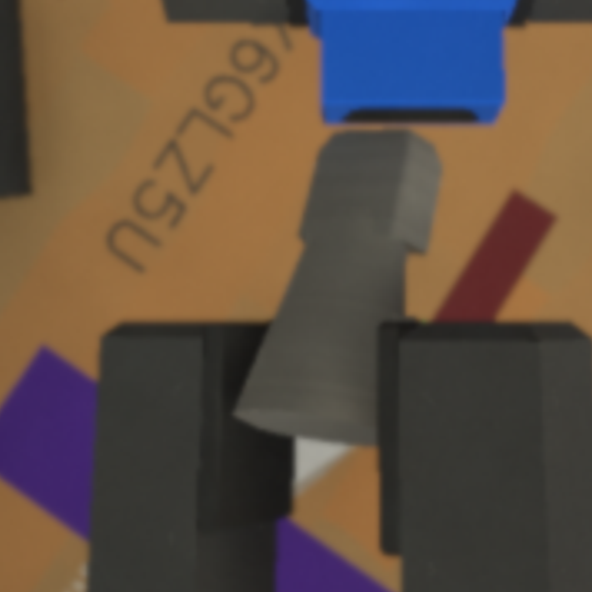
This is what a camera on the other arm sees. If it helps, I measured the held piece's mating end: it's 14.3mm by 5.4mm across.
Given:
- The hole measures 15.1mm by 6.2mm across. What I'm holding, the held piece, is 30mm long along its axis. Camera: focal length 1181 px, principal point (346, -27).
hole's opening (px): (410, 115)
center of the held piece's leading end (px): (378, 138)
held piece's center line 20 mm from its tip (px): (339, 320)
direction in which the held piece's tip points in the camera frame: [0.21, -0.83, 0.52]
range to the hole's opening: 12.5 cm
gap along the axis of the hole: 1.6 mm
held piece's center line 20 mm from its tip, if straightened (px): (380, 332)
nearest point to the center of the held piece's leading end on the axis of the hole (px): (411, 130)
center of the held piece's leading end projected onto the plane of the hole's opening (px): (378, 124)
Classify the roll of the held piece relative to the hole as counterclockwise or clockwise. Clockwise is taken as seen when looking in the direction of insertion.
counterclockwise
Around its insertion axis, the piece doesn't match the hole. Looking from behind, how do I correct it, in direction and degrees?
Clockwise by 31°
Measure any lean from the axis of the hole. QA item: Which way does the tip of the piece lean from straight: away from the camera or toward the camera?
The tip leans 12° away from the camera.
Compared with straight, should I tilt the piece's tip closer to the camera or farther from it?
Closer to the camera.
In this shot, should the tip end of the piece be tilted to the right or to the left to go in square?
It should be tilted to the left.
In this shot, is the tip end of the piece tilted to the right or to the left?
It's tilted to the right.
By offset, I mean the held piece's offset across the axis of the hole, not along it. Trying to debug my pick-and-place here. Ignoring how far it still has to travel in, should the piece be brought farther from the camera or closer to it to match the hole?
Closer
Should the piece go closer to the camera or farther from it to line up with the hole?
Closer
